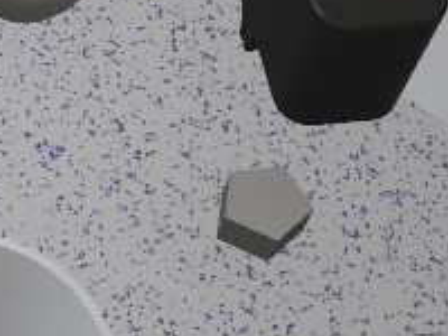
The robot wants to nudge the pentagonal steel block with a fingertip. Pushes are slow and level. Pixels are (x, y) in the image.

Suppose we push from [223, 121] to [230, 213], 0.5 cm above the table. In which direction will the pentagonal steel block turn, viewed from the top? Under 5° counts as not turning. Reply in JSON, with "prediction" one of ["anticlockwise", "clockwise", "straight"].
{"prediction": "anticlockwise"}
